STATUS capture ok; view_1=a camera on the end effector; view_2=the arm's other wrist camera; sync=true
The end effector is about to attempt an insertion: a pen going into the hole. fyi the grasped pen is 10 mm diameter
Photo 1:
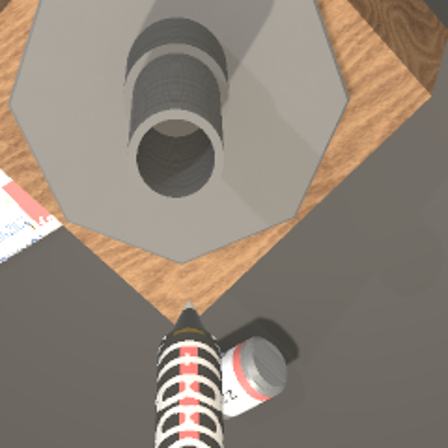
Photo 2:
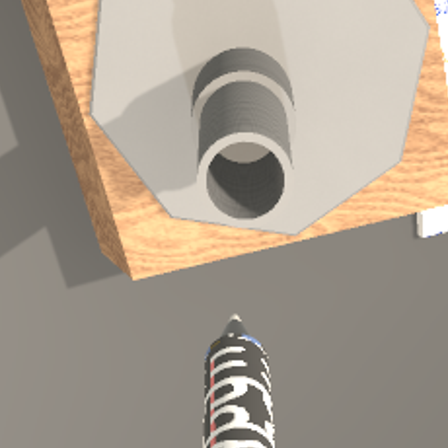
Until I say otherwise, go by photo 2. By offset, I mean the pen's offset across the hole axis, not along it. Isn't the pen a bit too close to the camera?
Yes

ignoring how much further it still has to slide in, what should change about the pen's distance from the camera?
make it farther

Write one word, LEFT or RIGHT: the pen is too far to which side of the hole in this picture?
LEFT

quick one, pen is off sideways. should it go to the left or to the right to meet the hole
to the right

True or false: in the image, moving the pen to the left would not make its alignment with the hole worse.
False
